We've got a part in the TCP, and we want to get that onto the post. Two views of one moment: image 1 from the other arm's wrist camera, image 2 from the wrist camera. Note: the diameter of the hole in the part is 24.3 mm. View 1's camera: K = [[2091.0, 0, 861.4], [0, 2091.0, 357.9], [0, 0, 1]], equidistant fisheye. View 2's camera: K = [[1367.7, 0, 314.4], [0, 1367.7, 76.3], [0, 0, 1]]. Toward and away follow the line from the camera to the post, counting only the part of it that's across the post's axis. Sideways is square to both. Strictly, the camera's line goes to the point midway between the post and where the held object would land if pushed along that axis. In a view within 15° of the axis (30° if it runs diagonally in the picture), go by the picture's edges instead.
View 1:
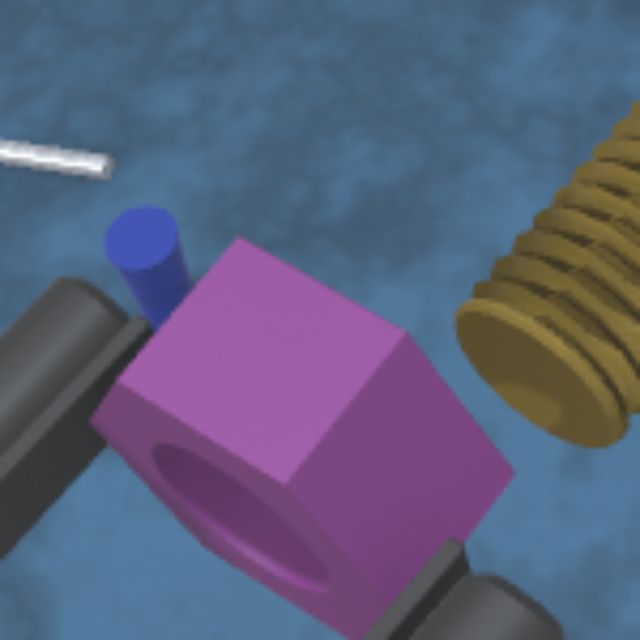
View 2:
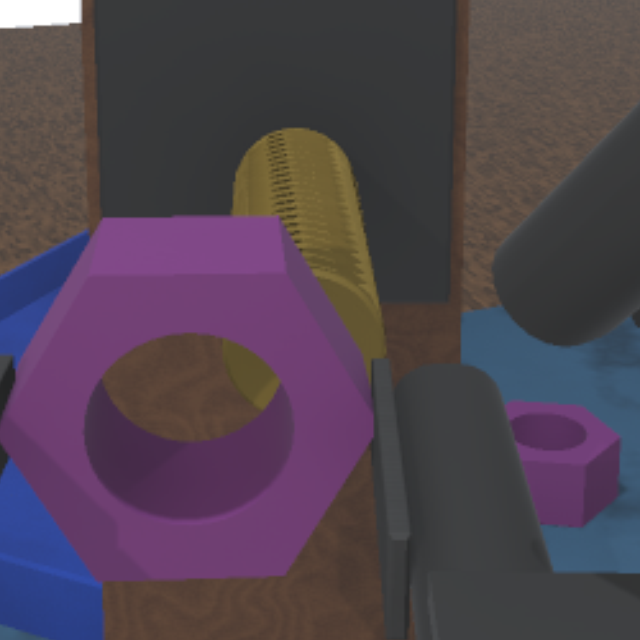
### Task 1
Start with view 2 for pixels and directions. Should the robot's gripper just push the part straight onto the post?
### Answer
Not yet. Swing the part's tail end 2° to the left, pivoting on its leading end. Move the part 15 mm to the right and 4 mm away from the viewer. Then slide it straight on.
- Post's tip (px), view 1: [532, 381]
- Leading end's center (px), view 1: [352, 377]
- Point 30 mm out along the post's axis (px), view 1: [364, 584]
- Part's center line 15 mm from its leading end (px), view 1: [270, 480]
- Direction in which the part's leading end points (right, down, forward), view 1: [0.50, -0.73, 0.46]
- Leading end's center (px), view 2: [192, 356]
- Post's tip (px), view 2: [303, 348]
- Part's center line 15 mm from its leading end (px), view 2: [190, 409]
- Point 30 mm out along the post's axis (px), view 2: [309, 453]
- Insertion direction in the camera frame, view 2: [-0.03, -0.22, 0.97]
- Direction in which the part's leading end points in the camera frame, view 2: [-0.07, -0.22, 0.97]
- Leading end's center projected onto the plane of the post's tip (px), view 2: [197, 318]
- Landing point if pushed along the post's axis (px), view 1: [423, 296]
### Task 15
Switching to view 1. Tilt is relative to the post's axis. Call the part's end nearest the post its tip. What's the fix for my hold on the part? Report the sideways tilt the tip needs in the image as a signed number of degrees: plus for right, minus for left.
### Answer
2°
